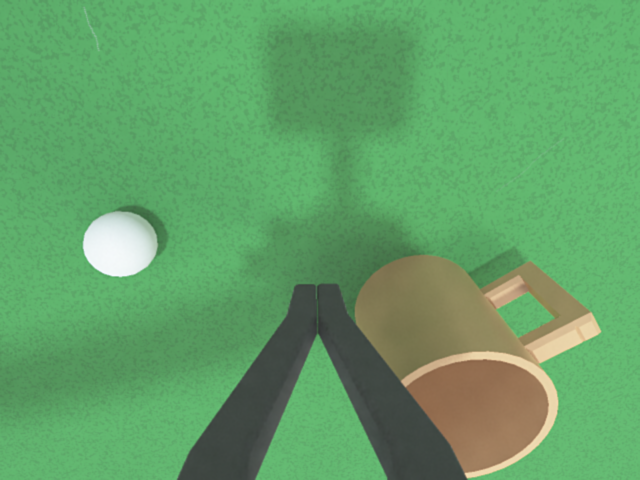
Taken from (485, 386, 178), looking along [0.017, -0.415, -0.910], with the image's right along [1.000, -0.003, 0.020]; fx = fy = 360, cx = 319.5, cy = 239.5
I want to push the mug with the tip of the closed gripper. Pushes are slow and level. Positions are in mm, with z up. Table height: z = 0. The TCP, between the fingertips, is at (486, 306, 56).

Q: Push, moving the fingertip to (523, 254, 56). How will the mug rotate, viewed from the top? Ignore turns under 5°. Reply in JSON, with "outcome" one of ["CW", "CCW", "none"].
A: {"outcome": "CCW"}

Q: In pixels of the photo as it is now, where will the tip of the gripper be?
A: (397, 389)

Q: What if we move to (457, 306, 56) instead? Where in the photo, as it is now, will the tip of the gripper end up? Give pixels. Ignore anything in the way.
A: (241, 295)
